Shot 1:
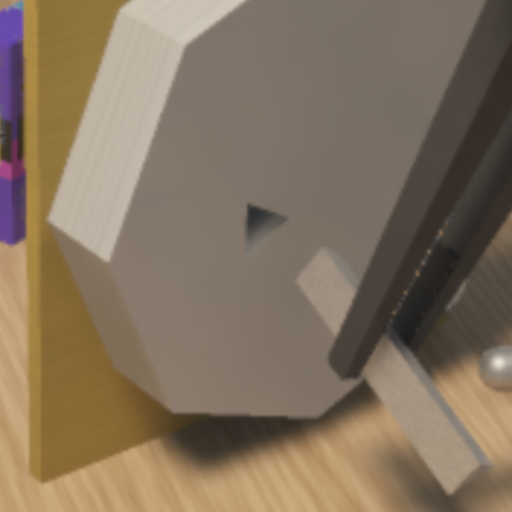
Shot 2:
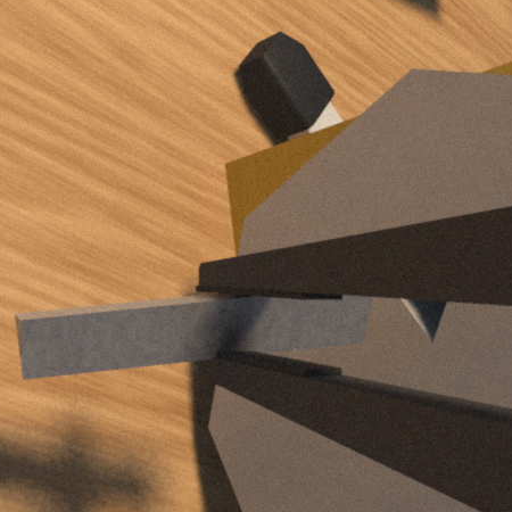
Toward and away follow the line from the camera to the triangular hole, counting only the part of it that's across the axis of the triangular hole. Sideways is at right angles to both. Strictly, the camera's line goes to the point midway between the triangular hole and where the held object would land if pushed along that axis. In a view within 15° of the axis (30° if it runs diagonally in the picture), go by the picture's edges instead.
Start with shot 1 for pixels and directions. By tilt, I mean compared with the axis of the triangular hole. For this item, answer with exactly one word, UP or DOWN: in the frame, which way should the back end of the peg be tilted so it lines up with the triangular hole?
UP
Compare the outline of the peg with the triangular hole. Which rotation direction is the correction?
Counterclockwise
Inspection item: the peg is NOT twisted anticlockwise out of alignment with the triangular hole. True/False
True
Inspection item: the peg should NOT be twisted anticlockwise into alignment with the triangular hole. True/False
False
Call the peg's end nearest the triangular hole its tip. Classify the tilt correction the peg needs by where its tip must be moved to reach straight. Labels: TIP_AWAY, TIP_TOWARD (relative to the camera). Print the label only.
TIP_AWAY
